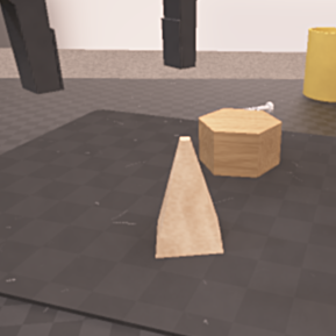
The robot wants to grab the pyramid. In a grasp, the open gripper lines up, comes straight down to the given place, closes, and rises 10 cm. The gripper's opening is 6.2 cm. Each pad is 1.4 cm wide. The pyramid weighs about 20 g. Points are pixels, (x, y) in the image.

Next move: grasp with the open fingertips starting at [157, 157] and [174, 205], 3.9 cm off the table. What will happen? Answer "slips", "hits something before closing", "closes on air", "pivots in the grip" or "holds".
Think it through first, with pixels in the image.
Way in: clear.
The fingers overlap it by 1.7 cm from their tips.
Width at the pads: 1.7 cm
Once gripped, the pads press on it about 15° from head-on.
Weight: about 20 g
Center of mass: [187, 210], 0.7 cm horizontally from the middle of where it's gripped
The pads can hold that.
Answer: holds
